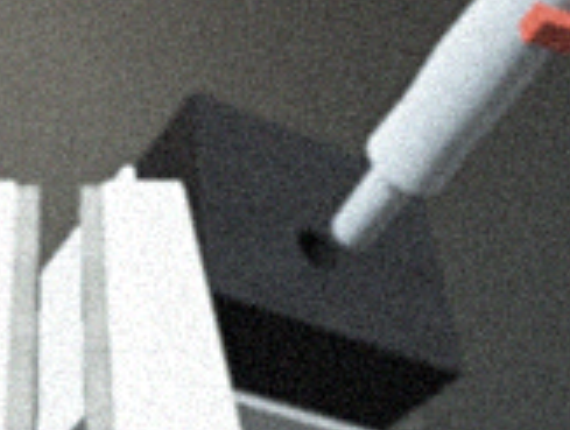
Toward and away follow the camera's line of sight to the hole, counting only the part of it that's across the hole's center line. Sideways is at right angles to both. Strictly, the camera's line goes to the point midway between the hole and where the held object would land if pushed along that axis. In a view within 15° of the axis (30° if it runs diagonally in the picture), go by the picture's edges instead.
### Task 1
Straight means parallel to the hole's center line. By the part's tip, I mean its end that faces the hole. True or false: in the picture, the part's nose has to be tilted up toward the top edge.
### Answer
True
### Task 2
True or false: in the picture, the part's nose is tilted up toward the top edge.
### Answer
False
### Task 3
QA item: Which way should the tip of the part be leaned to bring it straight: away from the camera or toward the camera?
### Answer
The tip should be leaned 7° toward the camera.
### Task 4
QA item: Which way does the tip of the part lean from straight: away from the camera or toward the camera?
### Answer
The tip leans 7° away from the camera.
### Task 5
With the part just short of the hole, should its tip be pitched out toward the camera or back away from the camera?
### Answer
Out toward the camera
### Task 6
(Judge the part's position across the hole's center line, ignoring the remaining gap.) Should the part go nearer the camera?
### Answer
Yes
